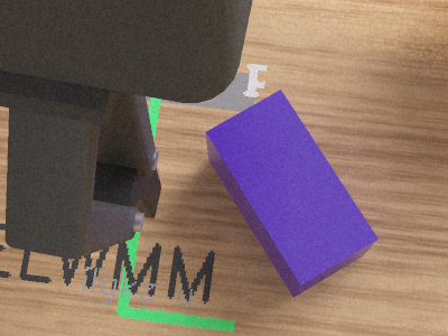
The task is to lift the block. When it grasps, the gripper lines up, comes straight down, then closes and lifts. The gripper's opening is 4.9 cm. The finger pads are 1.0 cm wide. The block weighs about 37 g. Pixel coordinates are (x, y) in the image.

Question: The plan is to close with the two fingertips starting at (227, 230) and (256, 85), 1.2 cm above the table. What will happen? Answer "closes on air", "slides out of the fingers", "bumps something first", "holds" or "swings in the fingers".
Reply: slides out of the fingers
